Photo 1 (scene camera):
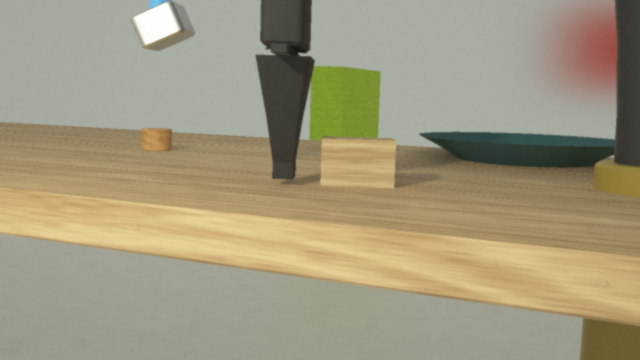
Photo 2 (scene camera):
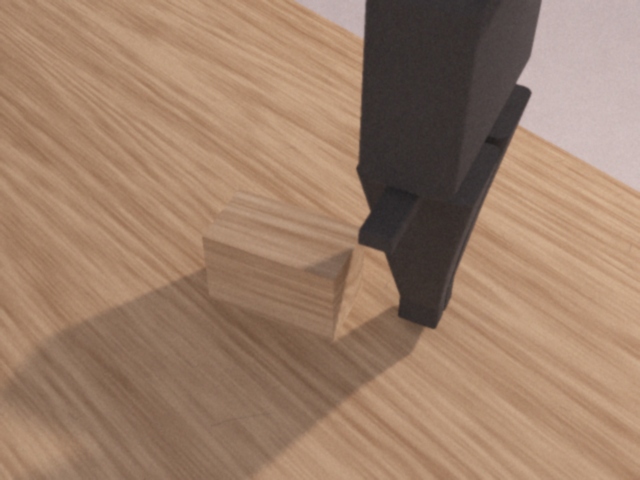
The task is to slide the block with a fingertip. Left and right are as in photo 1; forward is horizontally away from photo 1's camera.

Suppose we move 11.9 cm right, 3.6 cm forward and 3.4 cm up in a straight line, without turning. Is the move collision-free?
No.
